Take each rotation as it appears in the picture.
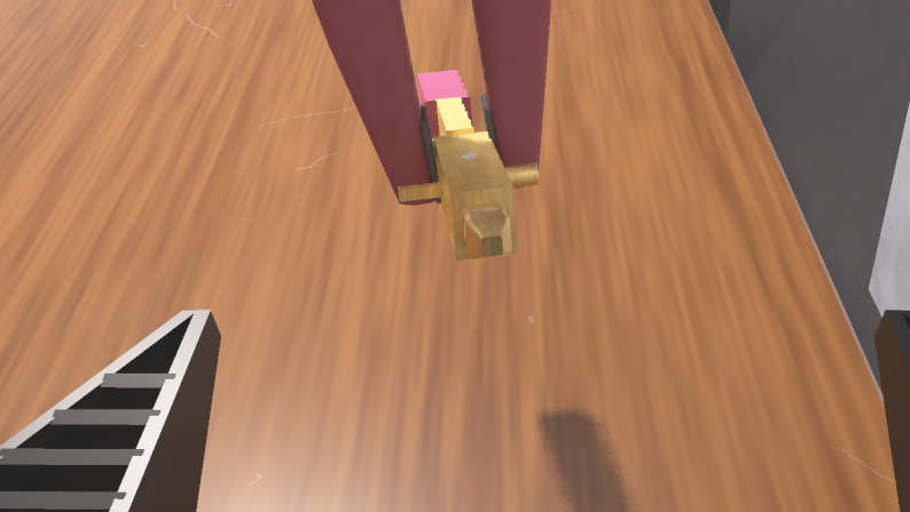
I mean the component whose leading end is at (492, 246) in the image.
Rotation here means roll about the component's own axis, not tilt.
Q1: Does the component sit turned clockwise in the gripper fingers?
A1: yes
